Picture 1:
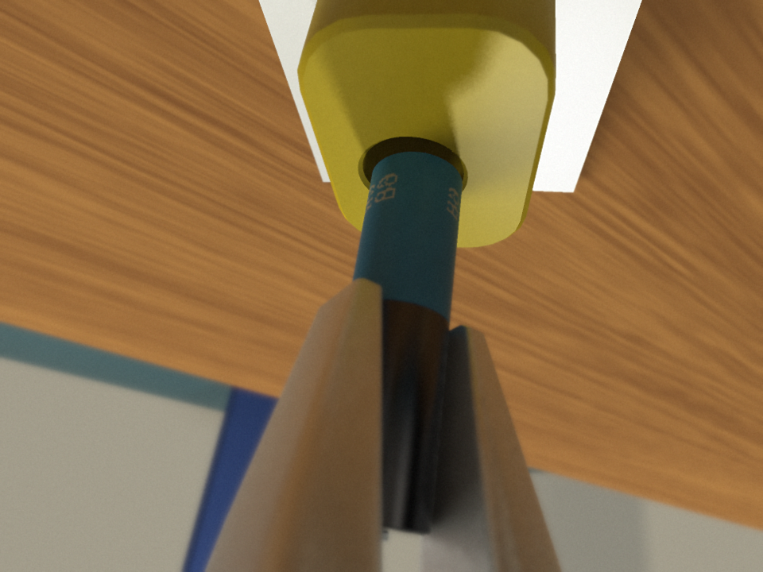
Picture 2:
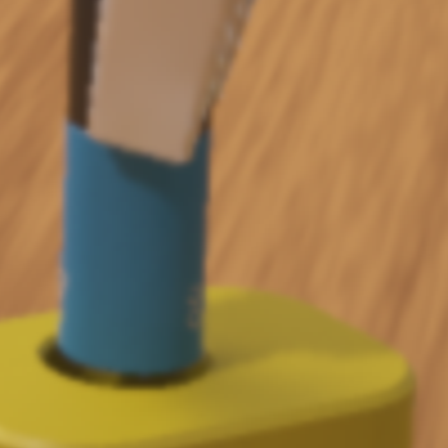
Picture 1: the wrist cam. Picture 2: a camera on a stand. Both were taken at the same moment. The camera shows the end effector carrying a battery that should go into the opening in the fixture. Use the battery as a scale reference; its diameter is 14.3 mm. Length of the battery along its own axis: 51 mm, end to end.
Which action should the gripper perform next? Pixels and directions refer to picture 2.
It's lined up and straight, so guide it straight in.
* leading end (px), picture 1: x=417, y=180
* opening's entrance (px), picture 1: x=412, y=175
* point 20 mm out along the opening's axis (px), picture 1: x=396, y=287
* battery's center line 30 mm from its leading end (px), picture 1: x=391, y=362
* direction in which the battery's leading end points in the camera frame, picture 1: [0.14, -0.89, 0.43]
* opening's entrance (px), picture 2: x=124, y=356
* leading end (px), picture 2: x=130, y=349
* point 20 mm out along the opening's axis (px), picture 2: x=131, y=167
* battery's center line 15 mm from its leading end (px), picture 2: x=135, y=207
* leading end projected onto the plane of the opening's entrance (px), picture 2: x=130, y=359
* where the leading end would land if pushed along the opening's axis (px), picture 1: x=417, y=175

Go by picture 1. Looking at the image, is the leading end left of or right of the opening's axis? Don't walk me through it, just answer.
right

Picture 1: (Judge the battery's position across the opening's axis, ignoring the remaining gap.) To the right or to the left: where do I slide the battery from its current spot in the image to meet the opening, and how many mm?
To the left, 1 mm
